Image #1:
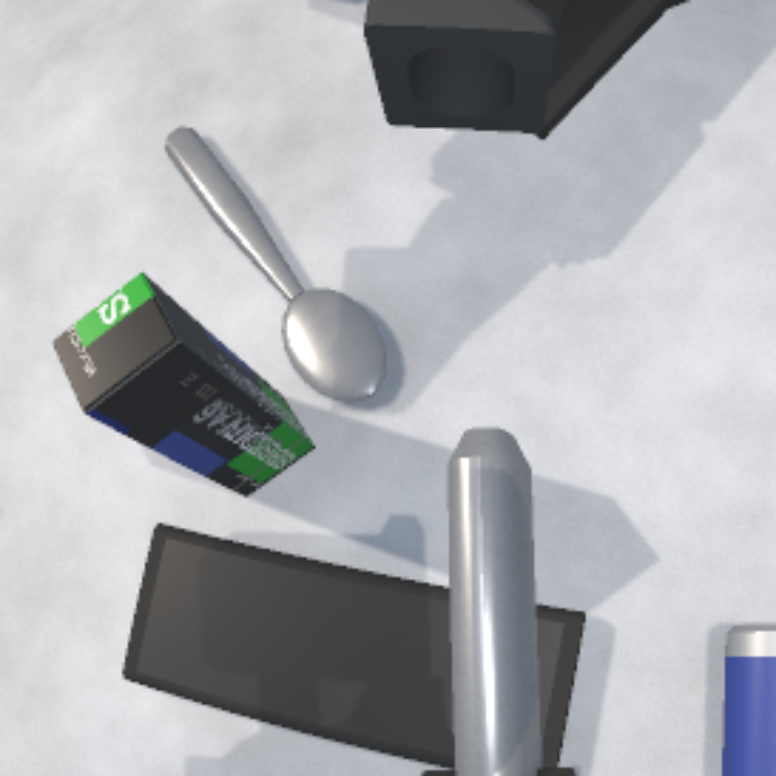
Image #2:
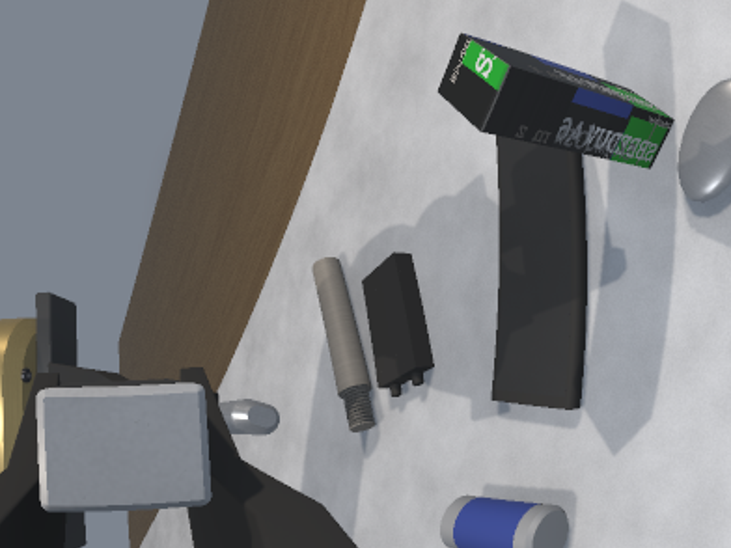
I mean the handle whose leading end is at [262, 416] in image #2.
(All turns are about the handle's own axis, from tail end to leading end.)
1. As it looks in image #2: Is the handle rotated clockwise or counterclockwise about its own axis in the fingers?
Clockwise
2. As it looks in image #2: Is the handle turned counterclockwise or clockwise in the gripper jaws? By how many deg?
Clockwise, 22 degrees
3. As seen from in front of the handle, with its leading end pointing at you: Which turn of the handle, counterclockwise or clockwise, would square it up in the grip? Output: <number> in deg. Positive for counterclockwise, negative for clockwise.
22
